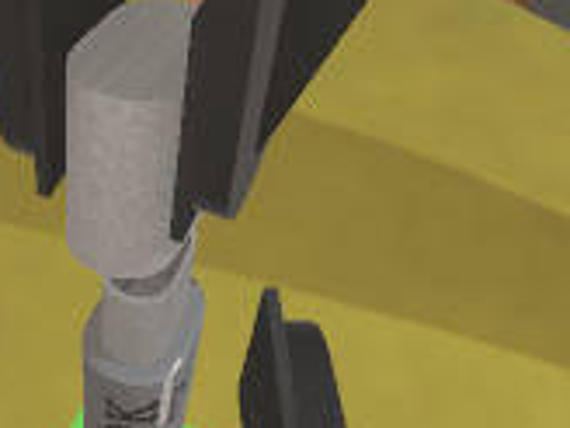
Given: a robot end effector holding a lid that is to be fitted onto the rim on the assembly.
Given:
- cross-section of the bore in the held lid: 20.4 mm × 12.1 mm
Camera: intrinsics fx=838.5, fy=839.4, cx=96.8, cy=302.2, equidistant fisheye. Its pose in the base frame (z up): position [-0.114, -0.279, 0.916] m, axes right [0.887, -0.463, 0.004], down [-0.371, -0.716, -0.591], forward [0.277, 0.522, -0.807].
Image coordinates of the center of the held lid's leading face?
[137, 218]

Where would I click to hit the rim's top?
[150, 254]

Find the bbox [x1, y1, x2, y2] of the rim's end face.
[103, 210, 196, 303]

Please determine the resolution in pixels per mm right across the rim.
6.5

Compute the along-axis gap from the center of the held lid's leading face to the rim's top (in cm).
1.5 cm

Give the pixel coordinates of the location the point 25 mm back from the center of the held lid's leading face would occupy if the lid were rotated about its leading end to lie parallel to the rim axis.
[146, 73]

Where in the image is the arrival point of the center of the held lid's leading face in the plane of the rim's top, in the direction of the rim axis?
[133, 285]

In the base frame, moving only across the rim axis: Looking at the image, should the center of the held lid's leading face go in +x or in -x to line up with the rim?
+x

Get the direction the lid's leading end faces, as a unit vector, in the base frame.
[-0.05, -0.05, -1.00]

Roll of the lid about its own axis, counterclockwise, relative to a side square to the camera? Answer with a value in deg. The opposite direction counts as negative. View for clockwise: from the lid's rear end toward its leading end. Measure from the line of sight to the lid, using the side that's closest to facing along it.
-23

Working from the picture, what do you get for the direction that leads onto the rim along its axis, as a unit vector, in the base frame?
[0.00, 0.00, -1.00]

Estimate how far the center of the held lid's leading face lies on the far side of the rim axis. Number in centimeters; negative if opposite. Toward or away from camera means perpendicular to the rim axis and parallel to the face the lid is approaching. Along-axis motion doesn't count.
-0.6

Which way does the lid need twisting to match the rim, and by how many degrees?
Counterclockwise, 4°

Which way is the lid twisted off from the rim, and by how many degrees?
Clockwise, 4°

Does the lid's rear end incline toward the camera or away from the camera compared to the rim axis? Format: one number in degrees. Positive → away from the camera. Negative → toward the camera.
+4

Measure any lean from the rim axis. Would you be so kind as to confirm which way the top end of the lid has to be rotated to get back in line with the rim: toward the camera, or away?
Toward

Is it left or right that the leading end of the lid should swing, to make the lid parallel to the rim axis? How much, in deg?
right, 1°
